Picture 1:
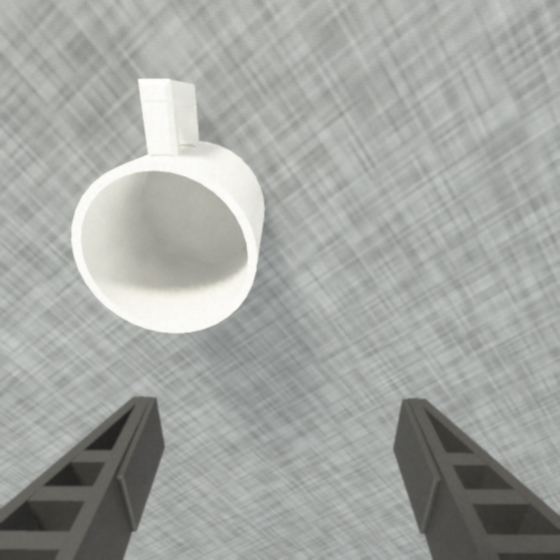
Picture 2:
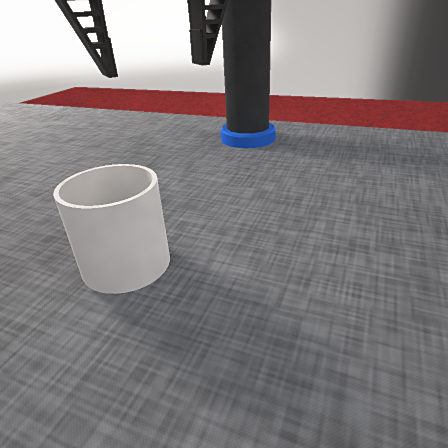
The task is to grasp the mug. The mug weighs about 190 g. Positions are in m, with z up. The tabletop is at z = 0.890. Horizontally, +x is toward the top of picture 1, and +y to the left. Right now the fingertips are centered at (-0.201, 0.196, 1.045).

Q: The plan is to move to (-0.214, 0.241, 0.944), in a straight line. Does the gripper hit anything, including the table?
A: Yes

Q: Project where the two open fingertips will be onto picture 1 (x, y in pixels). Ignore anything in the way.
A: (133, 288) and (249, 289)

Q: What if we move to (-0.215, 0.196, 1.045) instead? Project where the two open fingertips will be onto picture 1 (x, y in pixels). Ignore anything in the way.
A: (168, 462) and (389, 464)

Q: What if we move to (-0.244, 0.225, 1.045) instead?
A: (85, 530) and (281, 531)

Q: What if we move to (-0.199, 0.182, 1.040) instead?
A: (219, 403) and (445, 405)

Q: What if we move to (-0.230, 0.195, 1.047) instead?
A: (176, 506) and (389, 507)

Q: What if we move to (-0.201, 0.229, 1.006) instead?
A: (96, 334) and (267, 336)

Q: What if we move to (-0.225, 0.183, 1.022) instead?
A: (229, 424) and (406, 426)

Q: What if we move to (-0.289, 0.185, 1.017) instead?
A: (234, 527) and (376, 528)

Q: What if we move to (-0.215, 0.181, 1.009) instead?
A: (238, 376) and (405, 377)
